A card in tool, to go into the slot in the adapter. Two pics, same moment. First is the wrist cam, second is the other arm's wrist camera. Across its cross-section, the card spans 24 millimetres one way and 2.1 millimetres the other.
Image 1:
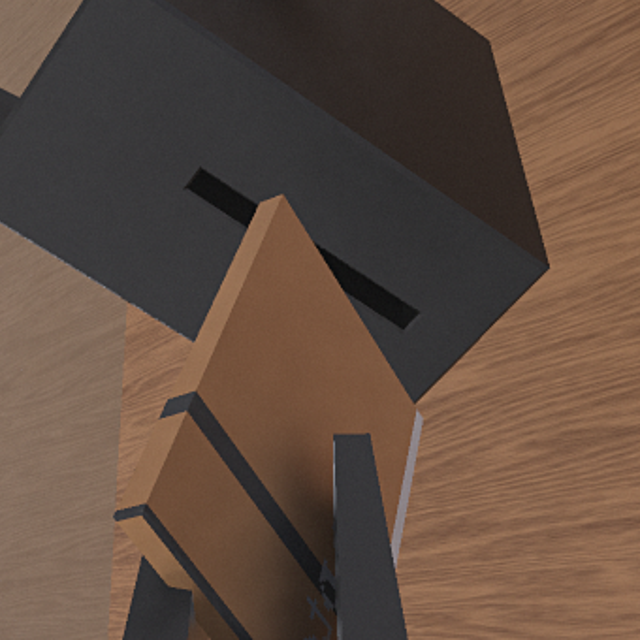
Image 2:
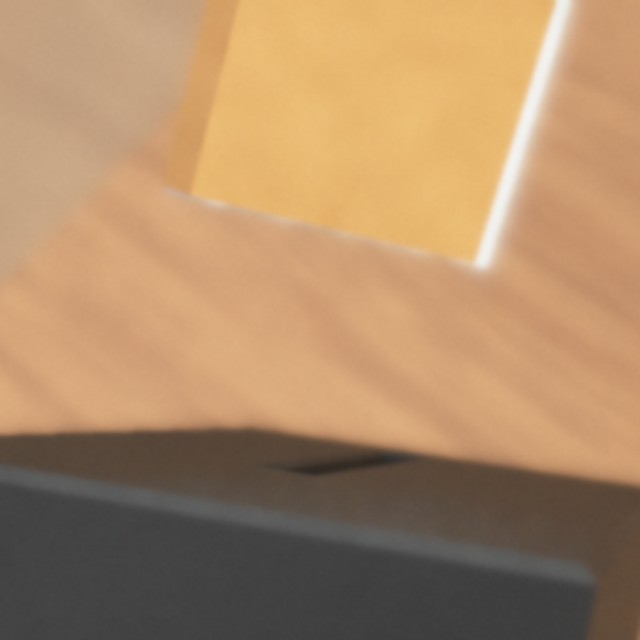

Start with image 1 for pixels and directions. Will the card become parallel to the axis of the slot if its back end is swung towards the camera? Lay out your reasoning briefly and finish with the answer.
If it were straight, the card would be seen about 33° from end-on
It's seen about 40° from end-on
Its back end leans 40 - 33 = 7° away from the camera, so its leading end points towards the camera
So: yes
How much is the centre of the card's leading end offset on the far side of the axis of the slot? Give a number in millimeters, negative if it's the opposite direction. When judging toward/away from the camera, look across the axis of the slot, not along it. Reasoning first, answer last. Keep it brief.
Image 1: leading end at (345, 314), slot at (305, 253)
Image 2: leading end at (340, 234), slot at (354, 460)
Let g be the gap along the axis, d the offset away from image 1's camera, and s the offset to the right in image 1
s ≈ 3.9 mm
In image 1 it looks 4.5 mm out along the axis: 0.5 g + 0.86 d - 0.03 s = 4.5
In image 2 it looks 11.5 mm out along the axis: 1.0 g + 0.02 d + 0.07 s = 11.5
Solving: g = 11.3 mm, d = -1.2 mm
So: -1.2
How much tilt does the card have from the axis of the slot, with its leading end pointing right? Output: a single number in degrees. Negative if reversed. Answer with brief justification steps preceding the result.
Leading end at (345, 314)
20 mm back along its center line: (289, 500)
If it were straight, that would be at (337, 484)
The difference has a component of 46.0 px left
At about 15.34 px/mm, that's 46.0 / 15.34 = 3.0 mm
Its back end leans asin(3.0 / 20) = 9° that way, so its leading end points right
So: 9
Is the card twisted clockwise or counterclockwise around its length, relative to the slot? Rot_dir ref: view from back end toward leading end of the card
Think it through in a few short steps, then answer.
Across its leading end, its midline runs from (334, 317) to (357, 310)
Matched to the slot, that would run from (338, 321) to (353, 306)
So it's rolled about 25° clockwise
So: clockwise
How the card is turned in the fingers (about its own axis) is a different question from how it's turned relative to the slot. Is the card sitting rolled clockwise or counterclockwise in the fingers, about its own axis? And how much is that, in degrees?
29° counterclockwise
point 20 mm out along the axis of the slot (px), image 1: (289, 388)
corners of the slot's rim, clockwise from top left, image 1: (201, 170), (419, 314), (403, 331), (186, 189)
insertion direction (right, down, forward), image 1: [0.06, -0.45, 0.89]
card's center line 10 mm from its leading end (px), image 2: (396, 37)
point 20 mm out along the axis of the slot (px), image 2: (413, 54)
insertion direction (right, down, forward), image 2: [-0.13, 0.98, 0.17]
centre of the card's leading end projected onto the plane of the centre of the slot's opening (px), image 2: (310, 450)
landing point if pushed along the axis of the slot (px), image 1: (349, 244)
